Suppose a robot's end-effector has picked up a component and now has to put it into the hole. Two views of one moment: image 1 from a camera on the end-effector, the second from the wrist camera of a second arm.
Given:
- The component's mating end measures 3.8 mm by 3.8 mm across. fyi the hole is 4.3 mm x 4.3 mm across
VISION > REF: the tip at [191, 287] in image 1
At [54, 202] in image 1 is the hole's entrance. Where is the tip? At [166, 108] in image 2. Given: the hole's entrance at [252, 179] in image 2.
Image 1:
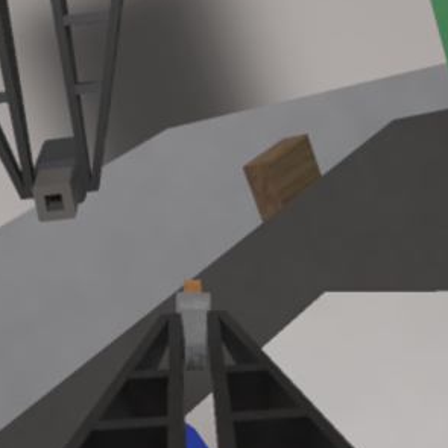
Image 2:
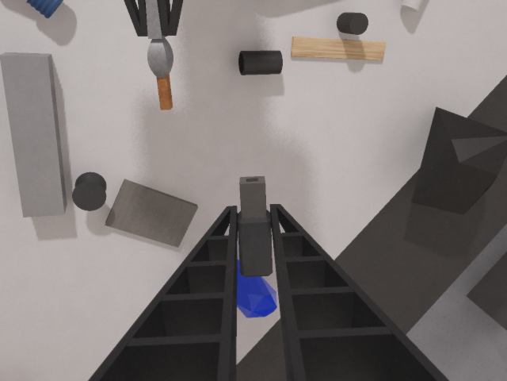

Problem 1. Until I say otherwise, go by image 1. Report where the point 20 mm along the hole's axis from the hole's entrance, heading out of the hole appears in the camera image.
[45, 234]
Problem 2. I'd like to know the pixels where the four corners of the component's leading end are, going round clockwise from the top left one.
[183, 279], [200, 279], [199, 295], [183, 295]
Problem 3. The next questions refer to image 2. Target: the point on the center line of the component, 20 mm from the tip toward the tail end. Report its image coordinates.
[160, 53]
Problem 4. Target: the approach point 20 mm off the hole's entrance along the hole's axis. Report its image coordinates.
[249, 124]
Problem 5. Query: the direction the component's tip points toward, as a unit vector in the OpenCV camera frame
[0.03, 0.89, 0.45]
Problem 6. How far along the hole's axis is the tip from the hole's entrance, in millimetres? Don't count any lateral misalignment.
25.2 mm
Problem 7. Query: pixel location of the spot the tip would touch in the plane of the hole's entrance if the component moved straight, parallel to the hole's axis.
[173, 173]
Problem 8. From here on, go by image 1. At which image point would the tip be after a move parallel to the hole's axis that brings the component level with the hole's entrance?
[187, 243]
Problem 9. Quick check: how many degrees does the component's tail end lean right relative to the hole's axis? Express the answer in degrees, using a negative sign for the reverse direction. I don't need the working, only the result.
-3
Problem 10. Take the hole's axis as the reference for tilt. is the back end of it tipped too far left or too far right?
left
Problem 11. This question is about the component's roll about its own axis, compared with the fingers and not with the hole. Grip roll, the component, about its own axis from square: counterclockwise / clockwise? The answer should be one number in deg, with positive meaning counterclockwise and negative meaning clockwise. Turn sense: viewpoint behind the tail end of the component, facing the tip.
-5
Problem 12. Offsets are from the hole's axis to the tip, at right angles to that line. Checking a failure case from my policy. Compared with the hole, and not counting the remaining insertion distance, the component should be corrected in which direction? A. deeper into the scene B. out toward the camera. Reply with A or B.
B
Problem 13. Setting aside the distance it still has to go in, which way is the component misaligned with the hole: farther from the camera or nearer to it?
Farther
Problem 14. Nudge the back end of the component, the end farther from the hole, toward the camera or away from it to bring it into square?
Away from it
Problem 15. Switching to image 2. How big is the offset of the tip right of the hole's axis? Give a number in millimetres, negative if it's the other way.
-29.4
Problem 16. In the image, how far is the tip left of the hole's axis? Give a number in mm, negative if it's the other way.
29.4
